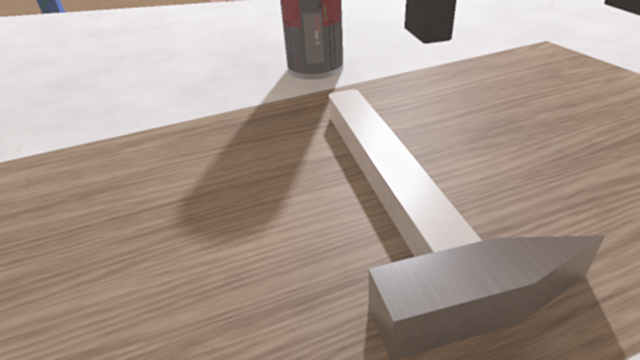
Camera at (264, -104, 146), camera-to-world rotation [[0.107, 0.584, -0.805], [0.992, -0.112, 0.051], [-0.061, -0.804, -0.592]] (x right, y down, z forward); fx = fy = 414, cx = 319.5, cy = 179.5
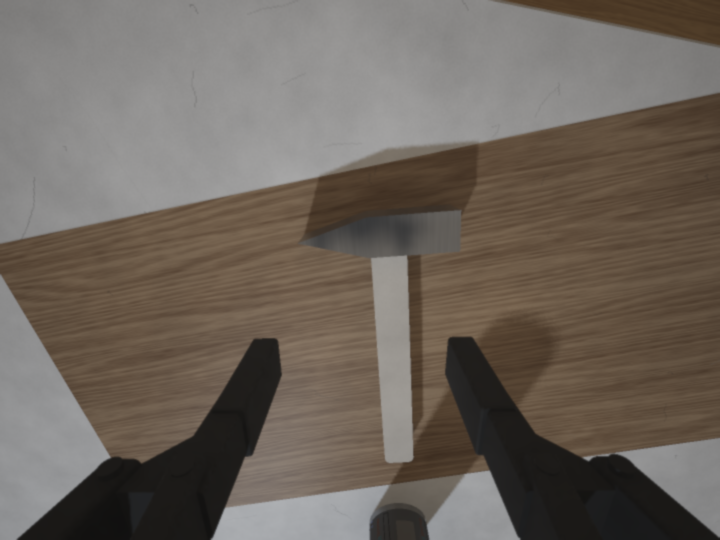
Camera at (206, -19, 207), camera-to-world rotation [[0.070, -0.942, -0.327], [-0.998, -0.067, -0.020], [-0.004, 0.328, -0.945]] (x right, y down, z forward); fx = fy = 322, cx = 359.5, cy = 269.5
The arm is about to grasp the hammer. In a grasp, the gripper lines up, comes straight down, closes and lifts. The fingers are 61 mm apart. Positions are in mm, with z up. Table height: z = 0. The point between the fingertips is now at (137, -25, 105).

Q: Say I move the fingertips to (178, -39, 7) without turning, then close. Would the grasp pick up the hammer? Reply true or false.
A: false

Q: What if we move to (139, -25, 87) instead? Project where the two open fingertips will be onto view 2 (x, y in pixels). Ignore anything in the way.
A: (290, 329) and (435, 327)

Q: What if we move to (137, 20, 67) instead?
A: (204, 304) and (331, 303)

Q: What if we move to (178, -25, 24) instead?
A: (313, 212) and (421, 211)

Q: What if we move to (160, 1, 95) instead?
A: (216, 286) and (380, 284)
